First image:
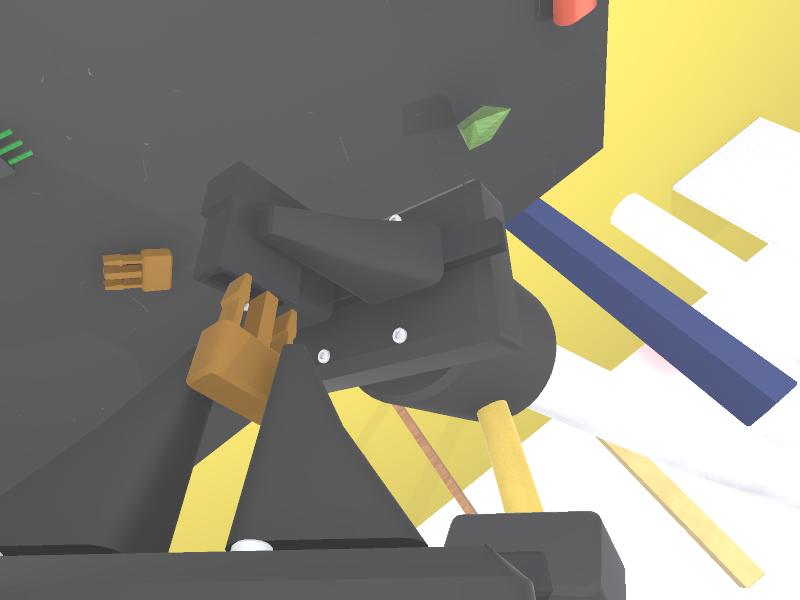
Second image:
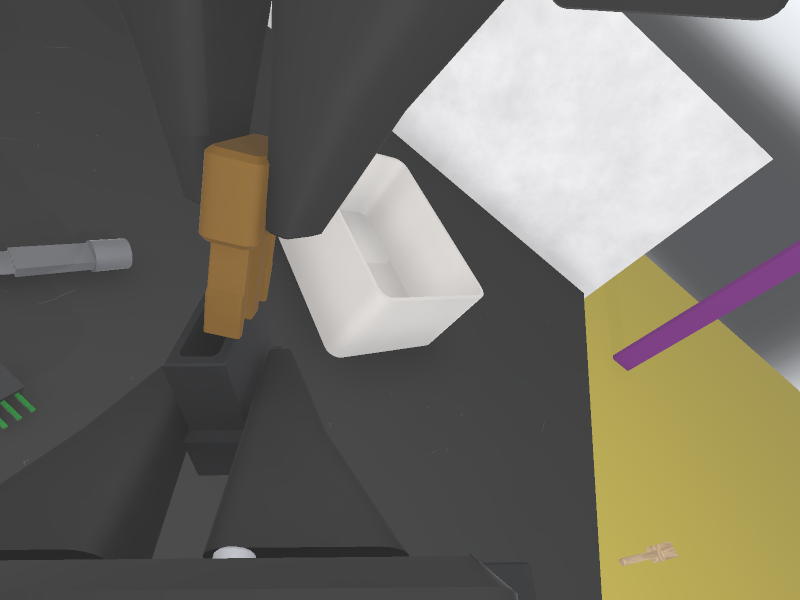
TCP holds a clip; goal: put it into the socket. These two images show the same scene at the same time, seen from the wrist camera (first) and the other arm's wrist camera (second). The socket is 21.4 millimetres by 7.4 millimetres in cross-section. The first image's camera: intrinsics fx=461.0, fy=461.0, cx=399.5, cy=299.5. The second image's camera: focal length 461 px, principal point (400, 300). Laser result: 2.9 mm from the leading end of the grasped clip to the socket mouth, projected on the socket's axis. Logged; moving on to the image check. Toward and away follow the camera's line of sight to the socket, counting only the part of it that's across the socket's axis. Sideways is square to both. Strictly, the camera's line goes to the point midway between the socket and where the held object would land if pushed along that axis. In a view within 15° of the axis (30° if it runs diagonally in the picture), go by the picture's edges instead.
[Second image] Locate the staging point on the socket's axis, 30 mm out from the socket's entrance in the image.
(169, 176)
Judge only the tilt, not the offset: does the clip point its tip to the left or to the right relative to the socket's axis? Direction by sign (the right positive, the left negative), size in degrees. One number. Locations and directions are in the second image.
-18.5
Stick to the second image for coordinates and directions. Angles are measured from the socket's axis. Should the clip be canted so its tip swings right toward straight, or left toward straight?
Right
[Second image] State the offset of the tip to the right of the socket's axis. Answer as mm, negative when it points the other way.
4
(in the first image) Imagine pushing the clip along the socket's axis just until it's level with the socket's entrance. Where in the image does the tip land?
(266, 289)
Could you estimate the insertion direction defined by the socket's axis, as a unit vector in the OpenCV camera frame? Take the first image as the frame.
[0.01, -0.89, 0.46]
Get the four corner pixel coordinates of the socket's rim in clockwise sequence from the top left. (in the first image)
(203, 280), (221, 271), (286, 303), (269, 309)
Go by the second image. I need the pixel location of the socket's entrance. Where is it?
(215, 319)
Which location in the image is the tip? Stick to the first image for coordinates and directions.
(264, 298)
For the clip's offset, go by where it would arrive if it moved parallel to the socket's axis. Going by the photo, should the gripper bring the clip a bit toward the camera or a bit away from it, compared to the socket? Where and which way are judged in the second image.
A bit away from the camera, 4 mm.
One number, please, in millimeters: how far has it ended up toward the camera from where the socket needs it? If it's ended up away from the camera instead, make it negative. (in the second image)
+4 mm
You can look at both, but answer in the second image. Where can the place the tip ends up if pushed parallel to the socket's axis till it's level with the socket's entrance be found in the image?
(241, 324)
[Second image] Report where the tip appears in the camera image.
(238, 313)
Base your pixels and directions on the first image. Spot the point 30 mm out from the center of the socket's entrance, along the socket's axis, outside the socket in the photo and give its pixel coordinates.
(227, 401)
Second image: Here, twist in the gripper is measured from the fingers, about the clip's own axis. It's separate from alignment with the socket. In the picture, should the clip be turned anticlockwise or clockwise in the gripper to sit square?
clockwise
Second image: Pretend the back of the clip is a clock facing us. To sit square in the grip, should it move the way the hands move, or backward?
It should move the way the hands move, 32.0°.
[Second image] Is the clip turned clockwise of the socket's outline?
Yes.
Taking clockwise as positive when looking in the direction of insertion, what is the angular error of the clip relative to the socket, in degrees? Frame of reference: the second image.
2.4°
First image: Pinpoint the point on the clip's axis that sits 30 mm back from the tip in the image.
(244, 394)
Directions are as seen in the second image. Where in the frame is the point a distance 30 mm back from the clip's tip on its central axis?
(256, 157)
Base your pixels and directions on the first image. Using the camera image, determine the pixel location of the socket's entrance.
(247, 292)
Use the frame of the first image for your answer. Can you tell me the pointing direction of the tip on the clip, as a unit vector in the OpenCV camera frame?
[-0.06, -0.69, 0.72]
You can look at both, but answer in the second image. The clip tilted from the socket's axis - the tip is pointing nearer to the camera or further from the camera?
nearer
